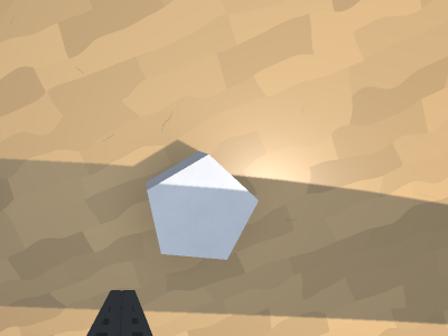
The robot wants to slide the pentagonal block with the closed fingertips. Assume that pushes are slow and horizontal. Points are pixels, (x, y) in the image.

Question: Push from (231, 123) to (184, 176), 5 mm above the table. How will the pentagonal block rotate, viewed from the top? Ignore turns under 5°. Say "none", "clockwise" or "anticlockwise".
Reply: anticlockwise
